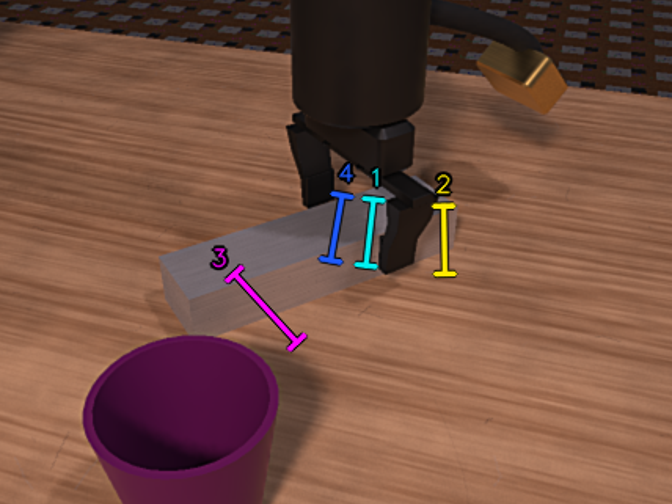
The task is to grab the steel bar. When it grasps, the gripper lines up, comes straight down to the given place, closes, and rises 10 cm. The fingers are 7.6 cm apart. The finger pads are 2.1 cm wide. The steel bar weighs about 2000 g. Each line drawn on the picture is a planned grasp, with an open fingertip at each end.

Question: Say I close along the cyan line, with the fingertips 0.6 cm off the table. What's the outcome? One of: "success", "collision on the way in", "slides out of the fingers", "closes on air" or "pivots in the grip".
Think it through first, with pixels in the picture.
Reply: Open fingertips: (366, 265) and (373, 199)
Way in: a finger hits the steel bar at (383, 233).
Answer: collision on the way in
